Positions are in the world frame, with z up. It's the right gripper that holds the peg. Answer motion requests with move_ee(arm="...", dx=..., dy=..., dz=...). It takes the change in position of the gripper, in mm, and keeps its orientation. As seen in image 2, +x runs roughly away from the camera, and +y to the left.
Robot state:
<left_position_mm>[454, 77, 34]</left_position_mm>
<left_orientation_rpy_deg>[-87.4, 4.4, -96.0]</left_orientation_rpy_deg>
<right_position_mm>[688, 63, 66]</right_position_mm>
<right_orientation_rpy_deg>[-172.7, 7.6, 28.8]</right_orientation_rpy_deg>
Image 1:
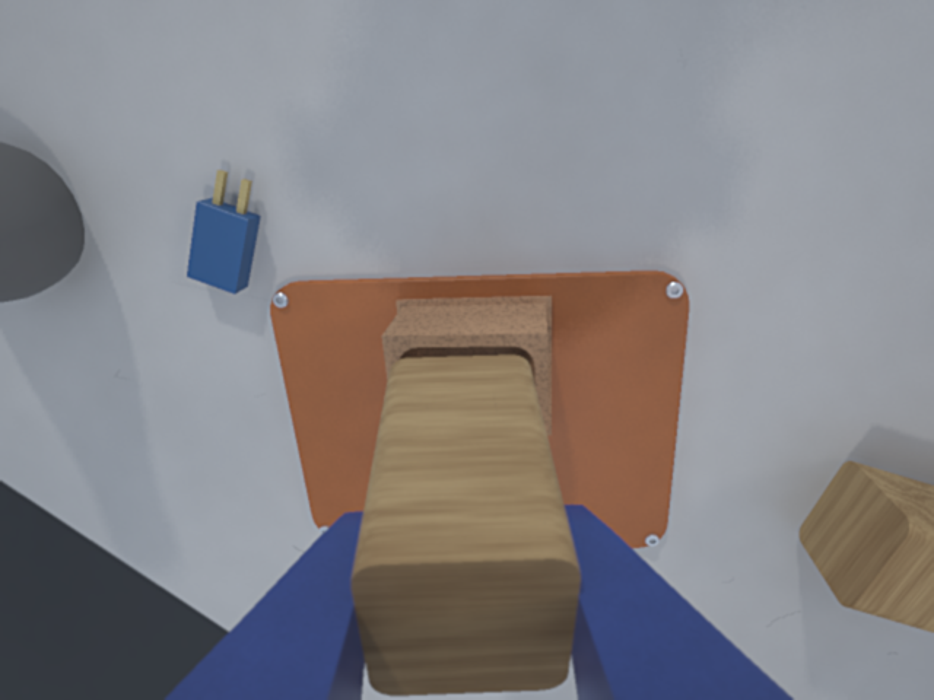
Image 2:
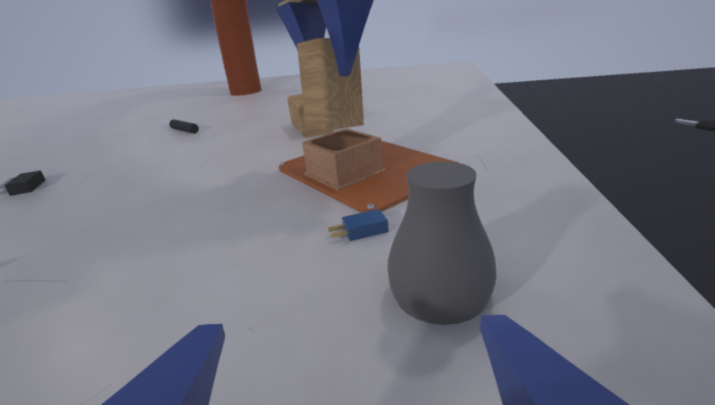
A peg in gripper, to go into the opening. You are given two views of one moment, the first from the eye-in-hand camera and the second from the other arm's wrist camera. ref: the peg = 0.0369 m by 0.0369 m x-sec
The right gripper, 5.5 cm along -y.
move_ee(arm="right", dx=0, dy=-55, dz=0)
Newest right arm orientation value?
[-172.7, 7.6, 28.8]
